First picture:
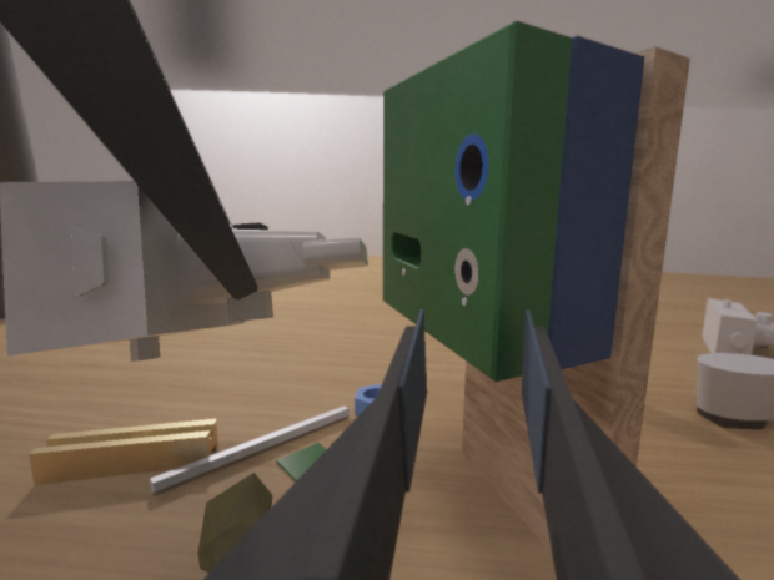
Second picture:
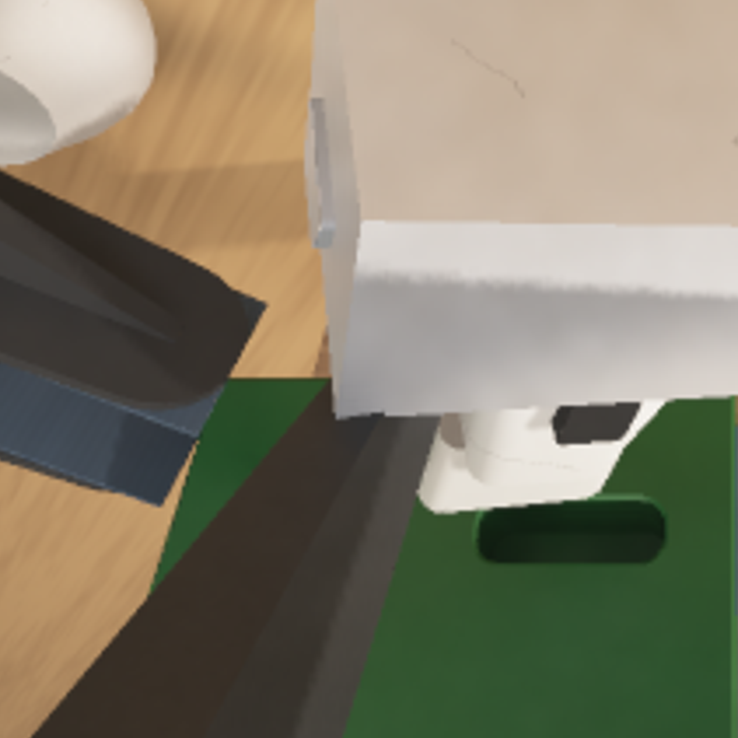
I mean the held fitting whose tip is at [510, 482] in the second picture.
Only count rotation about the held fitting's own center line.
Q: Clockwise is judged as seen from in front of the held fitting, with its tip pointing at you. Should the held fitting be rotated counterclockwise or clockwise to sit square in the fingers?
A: counterclockwise
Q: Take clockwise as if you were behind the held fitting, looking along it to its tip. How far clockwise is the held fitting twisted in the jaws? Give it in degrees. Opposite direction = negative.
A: -18.0
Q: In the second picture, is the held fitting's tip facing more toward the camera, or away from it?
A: away
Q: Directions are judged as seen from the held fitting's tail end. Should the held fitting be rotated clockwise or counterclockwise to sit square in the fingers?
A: clockwise
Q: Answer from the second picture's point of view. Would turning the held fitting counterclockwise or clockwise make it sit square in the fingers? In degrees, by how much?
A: 18.0 degrees clockwise
